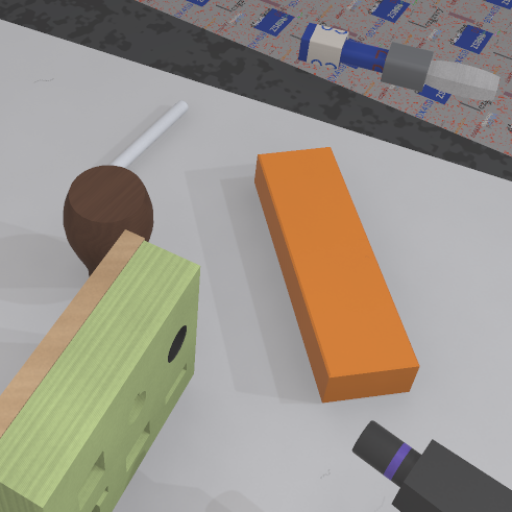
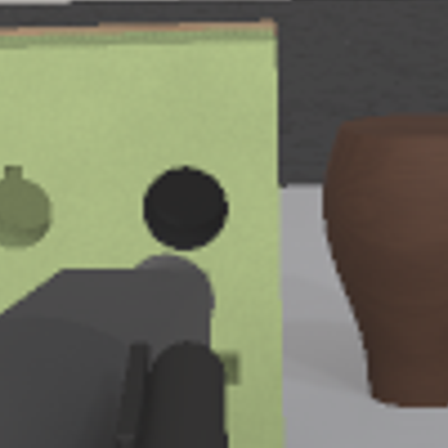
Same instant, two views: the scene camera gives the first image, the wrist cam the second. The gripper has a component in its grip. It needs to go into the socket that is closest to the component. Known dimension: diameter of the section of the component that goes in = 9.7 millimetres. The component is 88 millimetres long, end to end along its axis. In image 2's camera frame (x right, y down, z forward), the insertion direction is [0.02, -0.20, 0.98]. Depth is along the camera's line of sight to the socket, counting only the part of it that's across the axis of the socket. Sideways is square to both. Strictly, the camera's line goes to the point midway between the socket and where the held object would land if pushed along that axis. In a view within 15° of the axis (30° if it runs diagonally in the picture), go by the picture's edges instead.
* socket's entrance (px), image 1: [177, 343]
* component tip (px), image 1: [362, 435]
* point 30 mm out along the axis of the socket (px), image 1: [276, 392]
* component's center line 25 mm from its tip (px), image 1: [452, 501]
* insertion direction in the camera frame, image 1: [-0.86, -0.35, 0.37]
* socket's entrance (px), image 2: [185, 208]
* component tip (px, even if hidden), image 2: [169, 298]
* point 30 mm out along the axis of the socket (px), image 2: [180, 257]
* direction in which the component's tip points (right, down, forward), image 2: [0.21, -0.22, 0.95]
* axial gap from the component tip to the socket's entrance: 54 mm
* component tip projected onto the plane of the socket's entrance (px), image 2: [179, 201]
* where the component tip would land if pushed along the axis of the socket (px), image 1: [176, 343]
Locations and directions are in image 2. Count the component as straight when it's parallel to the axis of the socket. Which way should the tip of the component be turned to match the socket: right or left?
Left
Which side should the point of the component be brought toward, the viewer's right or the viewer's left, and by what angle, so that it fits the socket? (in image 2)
The viewer's left, 11.0°
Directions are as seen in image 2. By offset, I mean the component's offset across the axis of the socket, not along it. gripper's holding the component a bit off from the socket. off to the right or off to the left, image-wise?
to the left
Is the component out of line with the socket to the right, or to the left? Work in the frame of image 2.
left
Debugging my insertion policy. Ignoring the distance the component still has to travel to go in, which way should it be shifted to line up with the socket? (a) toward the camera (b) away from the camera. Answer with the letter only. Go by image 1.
b
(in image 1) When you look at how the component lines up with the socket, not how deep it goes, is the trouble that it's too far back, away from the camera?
No
